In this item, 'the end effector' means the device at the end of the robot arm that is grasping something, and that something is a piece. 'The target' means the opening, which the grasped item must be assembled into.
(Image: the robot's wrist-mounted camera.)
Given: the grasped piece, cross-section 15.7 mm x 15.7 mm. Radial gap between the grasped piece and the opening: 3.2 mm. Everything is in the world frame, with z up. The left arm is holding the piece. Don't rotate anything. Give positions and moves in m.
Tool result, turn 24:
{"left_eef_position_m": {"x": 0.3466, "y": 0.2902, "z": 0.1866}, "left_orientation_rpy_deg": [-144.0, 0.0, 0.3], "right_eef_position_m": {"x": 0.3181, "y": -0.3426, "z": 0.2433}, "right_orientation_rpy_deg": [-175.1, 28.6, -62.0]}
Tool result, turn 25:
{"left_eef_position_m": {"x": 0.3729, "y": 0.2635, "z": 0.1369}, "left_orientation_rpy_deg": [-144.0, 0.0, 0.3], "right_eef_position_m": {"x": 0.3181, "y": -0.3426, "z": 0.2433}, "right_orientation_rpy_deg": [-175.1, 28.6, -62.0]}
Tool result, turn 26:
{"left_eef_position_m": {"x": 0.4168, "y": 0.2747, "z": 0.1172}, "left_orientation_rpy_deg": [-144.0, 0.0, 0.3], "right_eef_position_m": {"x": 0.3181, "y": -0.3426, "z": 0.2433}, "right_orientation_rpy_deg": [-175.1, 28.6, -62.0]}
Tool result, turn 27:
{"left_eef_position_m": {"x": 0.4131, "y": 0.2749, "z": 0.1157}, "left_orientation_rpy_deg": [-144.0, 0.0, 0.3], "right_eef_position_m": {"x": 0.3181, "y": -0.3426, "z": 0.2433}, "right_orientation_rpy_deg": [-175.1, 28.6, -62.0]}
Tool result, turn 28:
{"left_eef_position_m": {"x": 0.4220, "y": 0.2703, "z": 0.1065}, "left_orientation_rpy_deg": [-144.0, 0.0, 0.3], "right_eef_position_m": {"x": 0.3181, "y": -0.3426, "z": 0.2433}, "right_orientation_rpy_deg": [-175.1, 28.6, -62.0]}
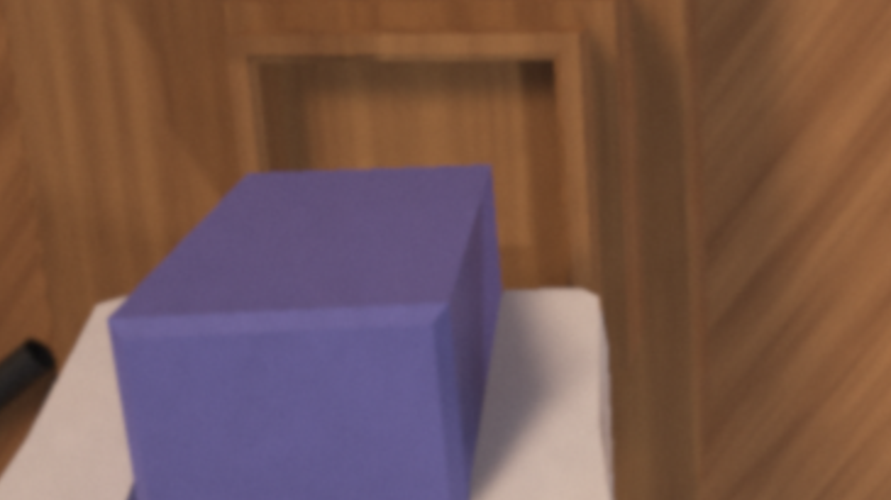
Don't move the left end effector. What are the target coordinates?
{"x": 0.4220, "y": 0.2703, "z": 0.1065}
